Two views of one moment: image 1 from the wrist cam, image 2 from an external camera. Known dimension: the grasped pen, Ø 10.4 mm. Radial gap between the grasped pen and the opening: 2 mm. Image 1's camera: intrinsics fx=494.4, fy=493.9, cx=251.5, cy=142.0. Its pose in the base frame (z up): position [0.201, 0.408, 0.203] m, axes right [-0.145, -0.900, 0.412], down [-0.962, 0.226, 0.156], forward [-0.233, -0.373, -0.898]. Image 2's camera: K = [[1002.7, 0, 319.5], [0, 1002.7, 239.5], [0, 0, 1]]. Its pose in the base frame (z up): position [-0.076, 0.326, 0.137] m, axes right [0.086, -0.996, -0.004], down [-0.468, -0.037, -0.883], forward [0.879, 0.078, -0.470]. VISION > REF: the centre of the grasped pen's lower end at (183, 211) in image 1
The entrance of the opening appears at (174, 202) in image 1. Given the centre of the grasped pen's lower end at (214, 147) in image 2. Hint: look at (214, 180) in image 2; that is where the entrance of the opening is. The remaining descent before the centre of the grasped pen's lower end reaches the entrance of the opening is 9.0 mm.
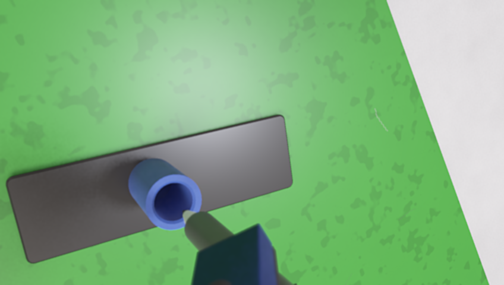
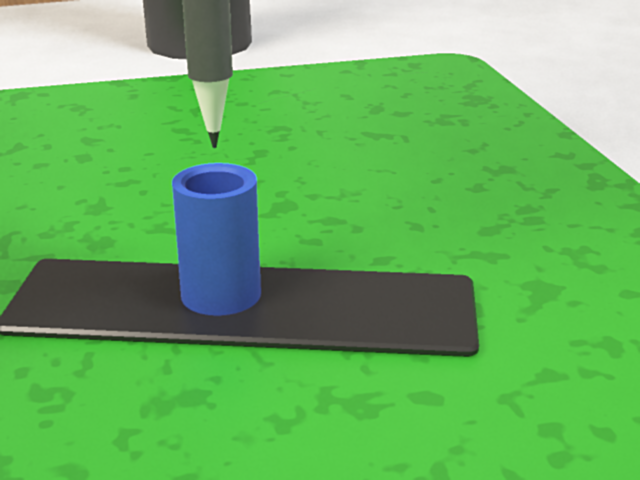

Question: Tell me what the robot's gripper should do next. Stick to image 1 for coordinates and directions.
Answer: It's lined up and straight, so guide it straight in.
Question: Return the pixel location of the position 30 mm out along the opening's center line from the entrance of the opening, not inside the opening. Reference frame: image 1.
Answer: (200, 228)
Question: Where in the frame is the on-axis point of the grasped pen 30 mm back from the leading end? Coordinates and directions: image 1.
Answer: (213, 240)
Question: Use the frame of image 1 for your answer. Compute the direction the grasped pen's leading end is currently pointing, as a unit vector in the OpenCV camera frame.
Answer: [-0.41, -0.16, 0.90]
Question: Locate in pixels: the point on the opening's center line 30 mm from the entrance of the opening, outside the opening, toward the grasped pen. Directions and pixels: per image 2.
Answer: (207, 60)
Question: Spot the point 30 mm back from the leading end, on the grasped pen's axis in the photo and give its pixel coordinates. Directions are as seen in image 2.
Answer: (207, 23)
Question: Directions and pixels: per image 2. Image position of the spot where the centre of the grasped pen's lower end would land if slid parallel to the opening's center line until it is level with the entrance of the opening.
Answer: (216, 181)
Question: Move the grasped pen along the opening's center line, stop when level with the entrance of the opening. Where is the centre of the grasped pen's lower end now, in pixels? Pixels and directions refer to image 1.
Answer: (176, 204)
